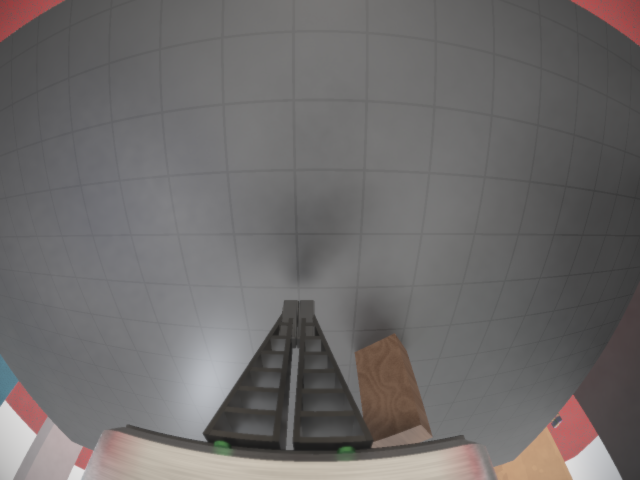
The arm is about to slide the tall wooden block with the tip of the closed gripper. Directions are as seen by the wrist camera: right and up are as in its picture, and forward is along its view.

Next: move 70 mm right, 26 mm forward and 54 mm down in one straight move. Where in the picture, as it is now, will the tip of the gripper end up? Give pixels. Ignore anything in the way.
(409, 373)

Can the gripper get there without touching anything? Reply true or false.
false

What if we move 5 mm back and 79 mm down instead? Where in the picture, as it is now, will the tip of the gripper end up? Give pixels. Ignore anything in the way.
(301, 435)

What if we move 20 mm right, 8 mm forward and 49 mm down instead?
(335, 382)
